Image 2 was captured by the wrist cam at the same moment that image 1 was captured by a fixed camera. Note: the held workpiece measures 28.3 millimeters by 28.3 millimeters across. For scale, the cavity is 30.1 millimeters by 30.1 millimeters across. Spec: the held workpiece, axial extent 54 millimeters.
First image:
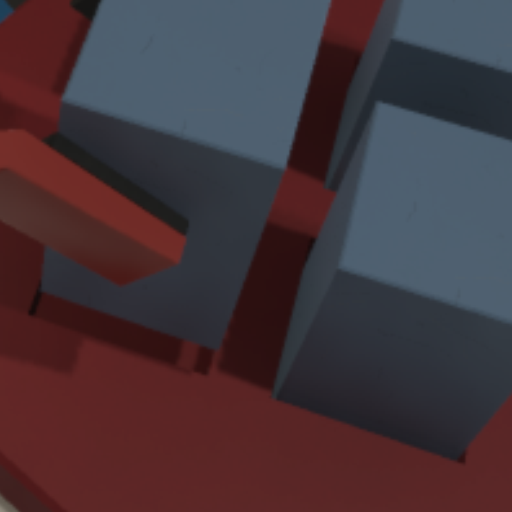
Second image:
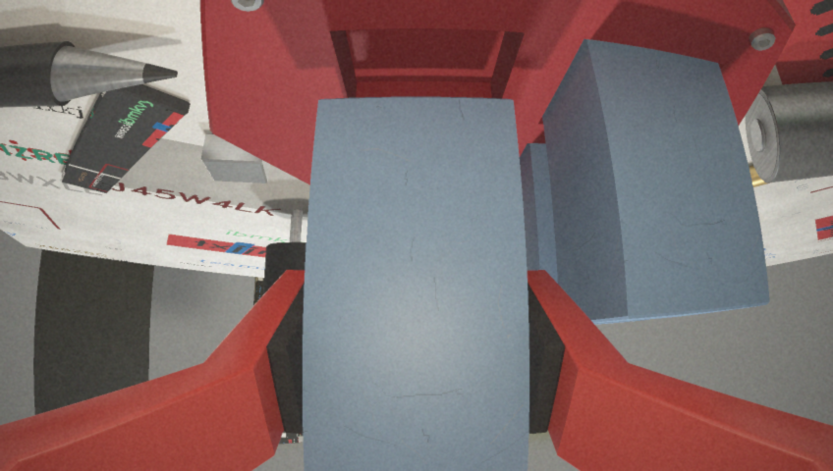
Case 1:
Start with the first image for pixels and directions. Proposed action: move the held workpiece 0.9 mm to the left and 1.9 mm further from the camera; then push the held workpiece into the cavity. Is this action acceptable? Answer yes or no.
Yes. It's already straight, so go ahead.
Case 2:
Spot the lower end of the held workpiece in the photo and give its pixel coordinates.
(153, 244)
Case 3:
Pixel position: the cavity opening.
(142, 265)
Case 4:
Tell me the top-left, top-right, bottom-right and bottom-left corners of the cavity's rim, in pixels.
(83, 164), (252, 218), (208, 376), (27, 314)
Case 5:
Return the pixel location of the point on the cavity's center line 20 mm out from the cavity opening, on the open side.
(156, 205)
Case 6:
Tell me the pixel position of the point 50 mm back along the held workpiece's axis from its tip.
(197, 61)
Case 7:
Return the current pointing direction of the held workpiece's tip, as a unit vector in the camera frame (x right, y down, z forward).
[-0.02, 0.60, 0.80]
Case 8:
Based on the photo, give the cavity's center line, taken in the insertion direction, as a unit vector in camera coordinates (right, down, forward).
[-0.02, 0.60, 0.80]
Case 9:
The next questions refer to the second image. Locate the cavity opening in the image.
(425, 81)
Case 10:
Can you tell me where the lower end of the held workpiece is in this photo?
(415, 138)
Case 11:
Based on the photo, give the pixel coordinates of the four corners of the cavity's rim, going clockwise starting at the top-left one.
(329, 31), (524, 32), (493, 121), (354, 121)
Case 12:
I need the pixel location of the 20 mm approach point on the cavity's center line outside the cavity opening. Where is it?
(426, 183)
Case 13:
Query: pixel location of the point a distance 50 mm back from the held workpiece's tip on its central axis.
(415, 439)
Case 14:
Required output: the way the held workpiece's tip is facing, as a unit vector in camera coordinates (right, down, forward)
[0.00, -0.97, 0.23]
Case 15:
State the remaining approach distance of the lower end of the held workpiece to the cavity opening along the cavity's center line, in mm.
11.2 mm
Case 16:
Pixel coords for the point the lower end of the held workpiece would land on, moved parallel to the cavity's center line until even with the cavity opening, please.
(415, 84)
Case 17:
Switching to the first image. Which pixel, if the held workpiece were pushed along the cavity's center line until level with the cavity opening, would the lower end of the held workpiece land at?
(145, 276)
